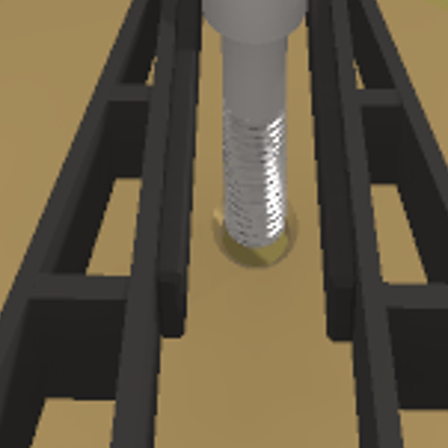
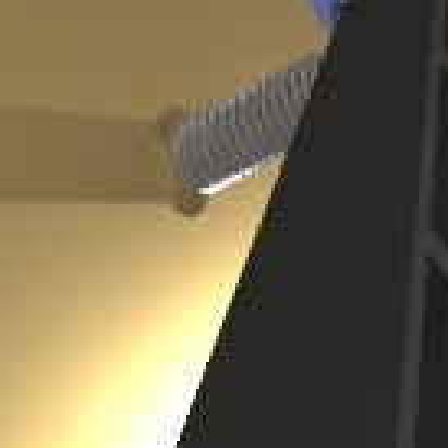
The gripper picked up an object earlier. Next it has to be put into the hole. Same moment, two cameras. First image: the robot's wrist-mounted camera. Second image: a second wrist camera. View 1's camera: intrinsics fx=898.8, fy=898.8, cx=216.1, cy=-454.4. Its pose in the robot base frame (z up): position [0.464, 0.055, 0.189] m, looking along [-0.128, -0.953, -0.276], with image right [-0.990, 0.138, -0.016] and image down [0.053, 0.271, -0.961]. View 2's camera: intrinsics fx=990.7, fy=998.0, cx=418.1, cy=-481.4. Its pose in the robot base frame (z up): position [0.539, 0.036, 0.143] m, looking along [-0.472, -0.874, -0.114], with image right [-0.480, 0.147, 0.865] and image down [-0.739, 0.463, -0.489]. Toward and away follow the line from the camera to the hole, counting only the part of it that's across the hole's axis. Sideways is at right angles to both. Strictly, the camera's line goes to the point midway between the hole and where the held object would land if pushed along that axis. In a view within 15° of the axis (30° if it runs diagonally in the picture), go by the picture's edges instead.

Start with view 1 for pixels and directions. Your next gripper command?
It's lined up and straight, so slide it straight in.
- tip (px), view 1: (255, 218)
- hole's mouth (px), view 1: (255, 224)
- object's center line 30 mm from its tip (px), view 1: (254, 25)
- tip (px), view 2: (192, 156)
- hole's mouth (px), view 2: (182, 159)
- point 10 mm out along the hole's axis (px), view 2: (259, 120)
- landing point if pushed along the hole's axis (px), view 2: (182, 162)
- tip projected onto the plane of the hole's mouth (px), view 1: (255, 226)
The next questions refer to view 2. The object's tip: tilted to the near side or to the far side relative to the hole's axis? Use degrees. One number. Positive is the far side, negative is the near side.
0
